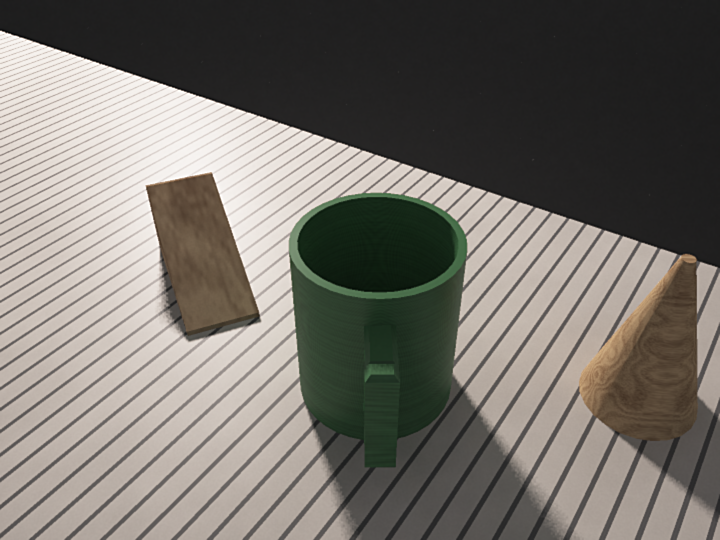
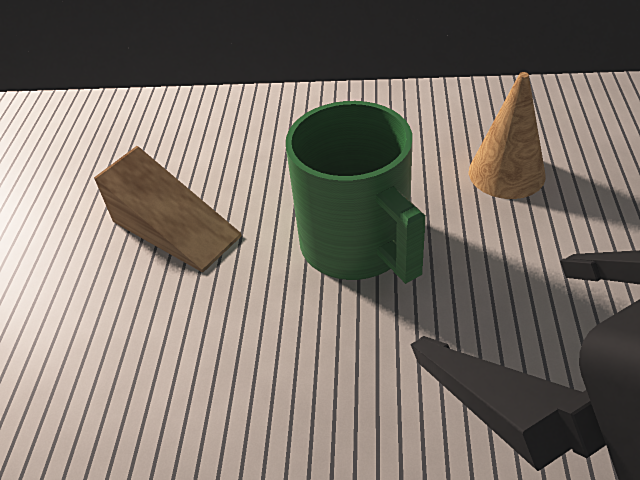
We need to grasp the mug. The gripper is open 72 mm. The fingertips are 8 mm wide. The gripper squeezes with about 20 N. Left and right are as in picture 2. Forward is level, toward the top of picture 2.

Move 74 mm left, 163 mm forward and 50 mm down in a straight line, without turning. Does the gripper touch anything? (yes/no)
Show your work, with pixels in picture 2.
Path of the gripper's tip: (497, 305) to (326, 158)
Height above the table: 89 mm to 38 mm
After 142 mm, a finger hits the mug at (299, 200).
Answer: yes
